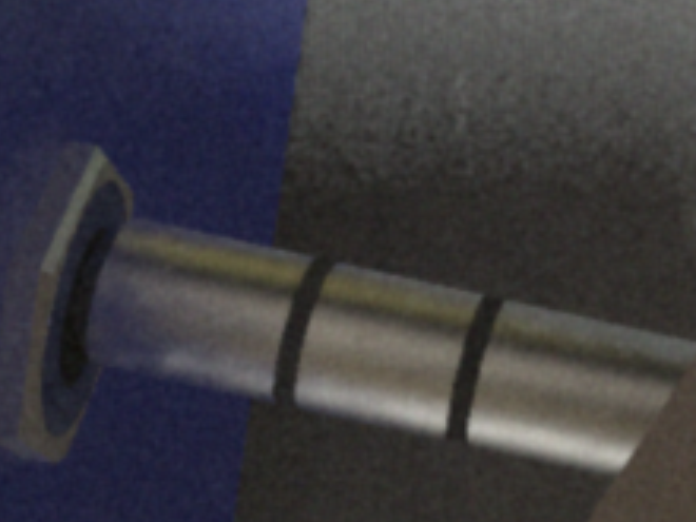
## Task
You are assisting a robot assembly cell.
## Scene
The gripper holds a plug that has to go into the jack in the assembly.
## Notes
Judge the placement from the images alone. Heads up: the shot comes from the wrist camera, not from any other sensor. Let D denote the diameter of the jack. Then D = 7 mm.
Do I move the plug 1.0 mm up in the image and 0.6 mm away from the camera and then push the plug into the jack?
Not yet. That move goes the wrong way. Swing the plug's rear end 4° up in the image, pivoting on its tip. Move the plug 1.0 mm down in the image and 0.6 mm away from the camera. Then guide it straight in.
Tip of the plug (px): (94,285)
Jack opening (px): (85,307)
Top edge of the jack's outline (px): (103,227)
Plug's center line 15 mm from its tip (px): (432,360)
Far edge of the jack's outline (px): (104,309)
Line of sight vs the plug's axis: 75°
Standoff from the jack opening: 0.3 mm
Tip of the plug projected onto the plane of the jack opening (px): (86,284)
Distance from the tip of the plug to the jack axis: 1.1 mm
